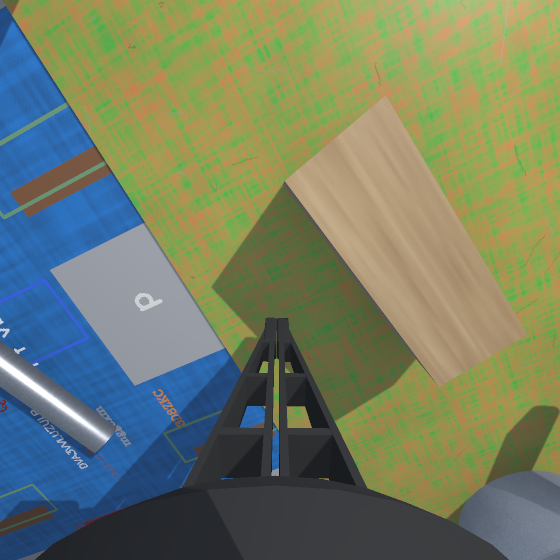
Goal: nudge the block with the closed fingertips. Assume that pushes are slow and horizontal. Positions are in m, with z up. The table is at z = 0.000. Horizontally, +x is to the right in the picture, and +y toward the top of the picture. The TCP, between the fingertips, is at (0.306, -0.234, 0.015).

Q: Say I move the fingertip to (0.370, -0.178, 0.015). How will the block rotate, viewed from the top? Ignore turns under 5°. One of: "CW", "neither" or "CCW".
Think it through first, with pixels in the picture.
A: The push goes from (276, 326) to (399, 228).
In the picture, it goes mostly right.
The center of mass is at (395, 253). Projected to the push's height, it's at (390, 250).
The push's line passes above the center of mass.
Pushing right, above the center of mass, turns it clockwise.
Answer: CW

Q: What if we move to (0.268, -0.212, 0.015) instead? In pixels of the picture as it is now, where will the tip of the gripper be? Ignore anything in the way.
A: (208, 290)

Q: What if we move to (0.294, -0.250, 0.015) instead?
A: (257, 350)
